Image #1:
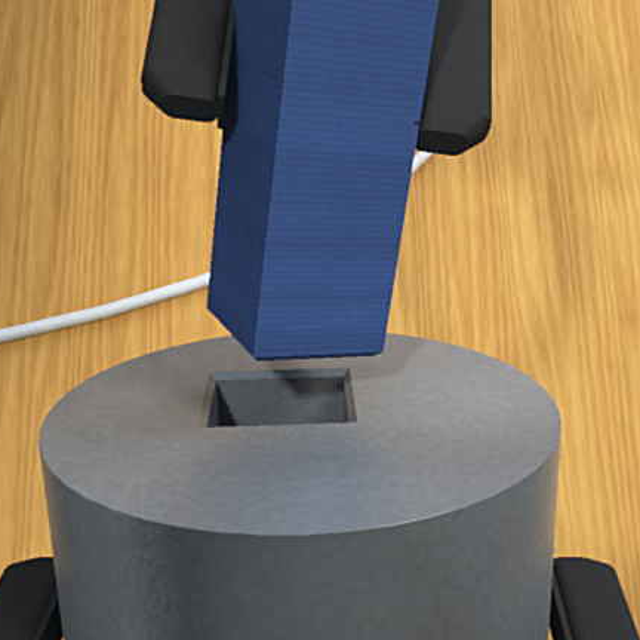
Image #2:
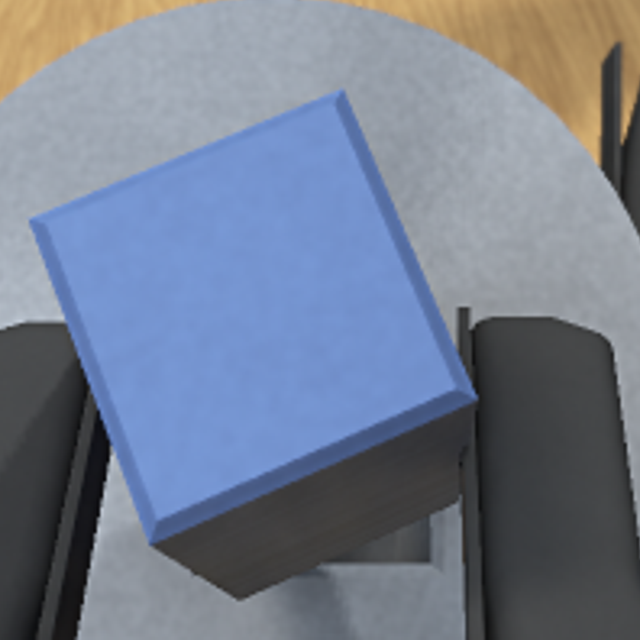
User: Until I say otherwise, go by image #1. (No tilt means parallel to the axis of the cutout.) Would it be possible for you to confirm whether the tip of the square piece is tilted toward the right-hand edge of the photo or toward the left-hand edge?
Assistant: It is tilted toward the left-hand edge.
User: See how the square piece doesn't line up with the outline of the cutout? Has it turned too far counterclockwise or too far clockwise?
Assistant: counterclockwise
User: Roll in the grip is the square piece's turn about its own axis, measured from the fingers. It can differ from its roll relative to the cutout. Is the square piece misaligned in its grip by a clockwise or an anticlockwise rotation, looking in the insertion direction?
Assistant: Anticlockwise
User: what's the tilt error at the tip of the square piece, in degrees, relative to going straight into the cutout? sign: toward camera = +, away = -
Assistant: -2°
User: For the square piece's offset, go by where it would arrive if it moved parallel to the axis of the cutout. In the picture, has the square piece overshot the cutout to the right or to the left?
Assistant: It has overshot to the right.
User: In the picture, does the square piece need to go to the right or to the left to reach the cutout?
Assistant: It needs to go to the left.
